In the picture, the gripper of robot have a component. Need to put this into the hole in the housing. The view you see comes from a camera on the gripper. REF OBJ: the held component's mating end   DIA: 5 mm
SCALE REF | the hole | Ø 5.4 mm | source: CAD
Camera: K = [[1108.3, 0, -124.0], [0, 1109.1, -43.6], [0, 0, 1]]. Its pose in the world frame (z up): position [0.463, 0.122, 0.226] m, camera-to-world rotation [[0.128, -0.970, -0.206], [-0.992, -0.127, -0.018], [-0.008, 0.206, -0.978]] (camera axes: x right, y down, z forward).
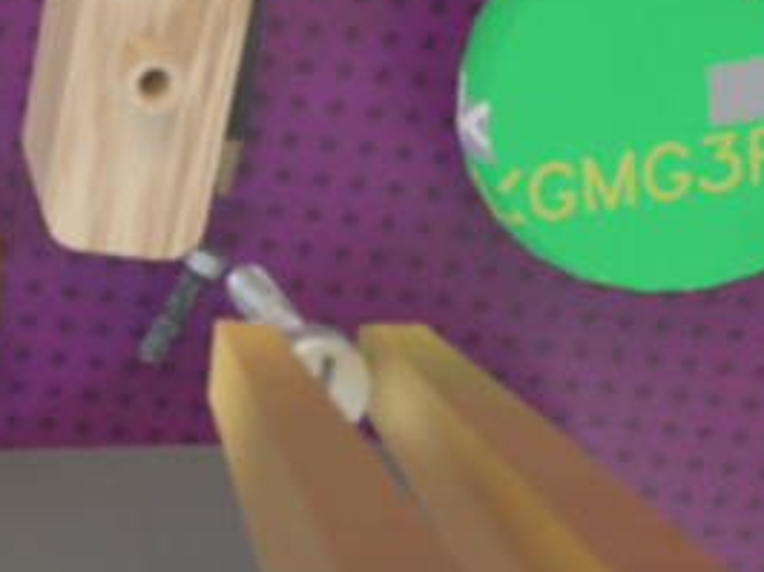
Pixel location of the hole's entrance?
(156, 85)

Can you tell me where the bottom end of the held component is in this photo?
(247, 284)

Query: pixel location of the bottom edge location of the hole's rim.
(156, 100)

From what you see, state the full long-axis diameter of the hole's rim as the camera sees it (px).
32 px

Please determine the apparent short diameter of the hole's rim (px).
30 px

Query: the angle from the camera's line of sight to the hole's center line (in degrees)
23°

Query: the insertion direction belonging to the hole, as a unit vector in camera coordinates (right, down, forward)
[0.01, -0.21, 0.98]

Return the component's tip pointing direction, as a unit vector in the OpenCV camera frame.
[0.07, -0.06, 1.00]

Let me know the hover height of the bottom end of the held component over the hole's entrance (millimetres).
53.8 mm

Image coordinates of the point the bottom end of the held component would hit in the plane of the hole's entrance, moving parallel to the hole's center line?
(146, 126)

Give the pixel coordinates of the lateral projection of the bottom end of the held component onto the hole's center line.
(263, 228)

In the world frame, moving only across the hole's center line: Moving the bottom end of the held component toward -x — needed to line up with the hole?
no

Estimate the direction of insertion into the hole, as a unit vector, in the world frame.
[0.00, 0.00, -1.00]

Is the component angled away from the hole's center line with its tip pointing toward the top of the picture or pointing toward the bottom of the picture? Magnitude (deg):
down, 8°

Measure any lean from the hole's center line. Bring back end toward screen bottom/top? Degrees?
Toward screen bottom, 8°

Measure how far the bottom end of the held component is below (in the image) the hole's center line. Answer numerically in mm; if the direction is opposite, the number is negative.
7.3

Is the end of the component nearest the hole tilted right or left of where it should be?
right

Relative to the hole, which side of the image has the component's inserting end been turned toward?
Right

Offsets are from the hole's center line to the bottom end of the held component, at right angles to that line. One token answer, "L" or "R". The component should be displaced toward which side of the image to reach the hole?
R

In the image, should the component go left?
No
